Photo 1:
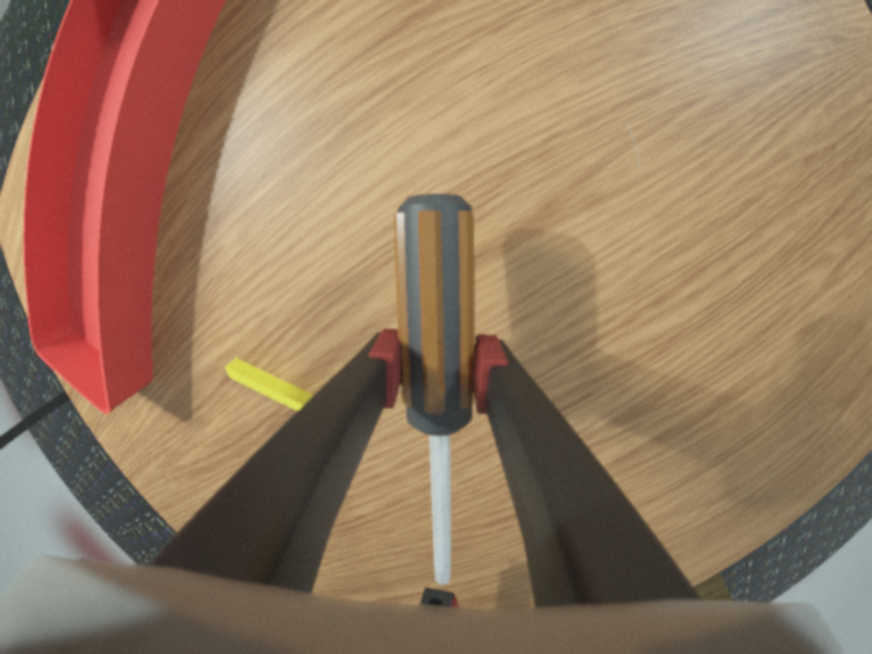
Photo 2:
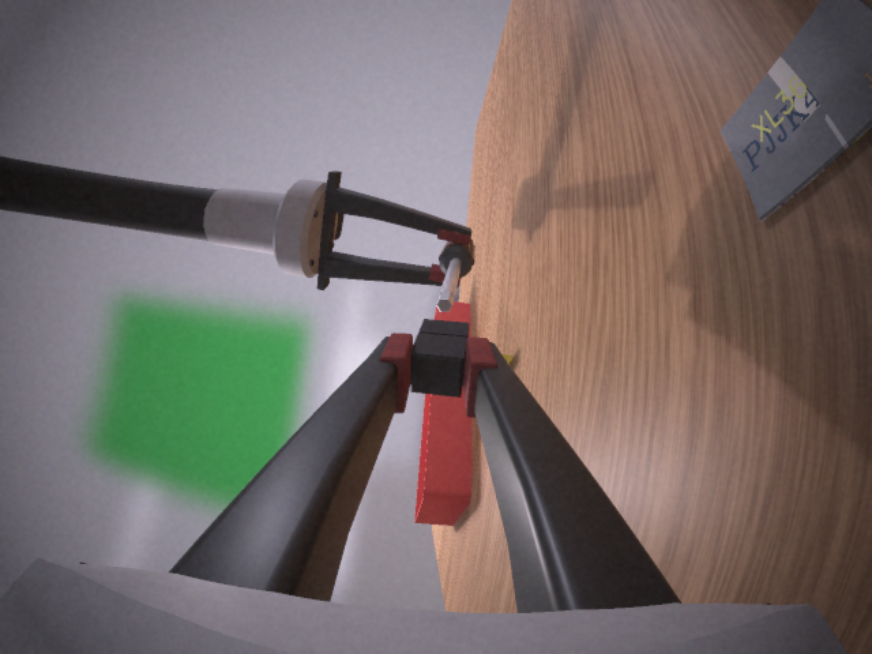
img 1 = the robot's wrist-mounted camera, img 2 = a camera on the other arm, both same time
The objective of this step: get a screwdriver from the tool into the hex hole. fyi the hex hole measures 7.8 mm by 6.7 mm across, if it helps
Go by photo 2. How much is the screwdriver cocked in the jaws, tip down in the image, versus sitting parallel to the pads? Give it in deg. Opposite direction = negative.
-4
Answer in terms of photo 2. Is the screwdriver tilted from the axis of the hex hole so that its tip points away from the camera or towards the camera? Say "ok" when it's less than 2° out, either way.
towards
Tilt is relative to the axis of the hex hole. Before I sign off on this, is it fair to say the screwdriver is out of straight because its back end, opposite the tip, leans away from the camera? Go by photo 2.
Yes
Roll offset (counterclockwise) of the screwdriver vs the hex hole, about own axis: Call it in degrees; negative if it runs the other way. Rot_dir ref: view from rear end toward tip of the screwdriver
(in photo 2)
-4
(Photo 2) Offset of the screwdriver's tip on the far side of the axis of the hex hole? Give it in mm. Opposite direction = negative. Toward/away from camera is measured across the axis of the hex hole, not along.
-1.1
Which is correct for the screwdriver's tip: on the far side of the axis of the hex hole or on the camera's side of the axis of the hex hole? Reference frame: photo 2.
camera's side
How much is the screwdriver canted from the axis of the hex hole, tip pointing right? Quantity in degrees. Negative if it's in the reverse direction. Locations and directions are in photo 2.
1
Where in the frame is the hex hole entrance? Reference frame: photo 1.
(436,601)
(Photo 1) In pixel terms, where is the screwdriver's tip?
(443,579)
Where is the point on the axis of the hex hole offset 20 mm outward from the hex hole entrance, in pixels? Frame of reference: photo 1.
(439,578)
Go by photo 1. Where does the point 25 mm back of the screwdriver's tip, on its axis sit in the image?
(442,544)
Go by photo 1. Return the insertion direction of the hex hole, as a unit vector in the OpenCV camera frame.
[-0.07, 0.98, 0.20]
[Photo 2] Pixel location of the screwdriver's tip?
(444,305)
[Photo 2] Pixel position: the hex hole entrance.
(446,339)
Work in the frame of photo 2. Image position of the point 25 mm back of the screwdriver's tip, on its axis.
(448,288)
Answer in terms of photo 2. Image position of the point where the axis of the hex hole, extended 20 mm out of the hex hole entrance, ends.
(452,315)
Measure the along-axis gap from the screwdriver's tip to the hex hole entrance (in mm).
24.6
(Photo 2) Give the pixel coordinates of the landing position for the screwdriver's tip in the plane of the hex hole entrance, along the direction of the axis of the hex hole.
(435,333)
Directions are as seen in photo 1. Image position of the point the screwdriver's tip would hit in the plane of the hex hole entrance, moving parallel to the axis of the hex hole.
(438,607)
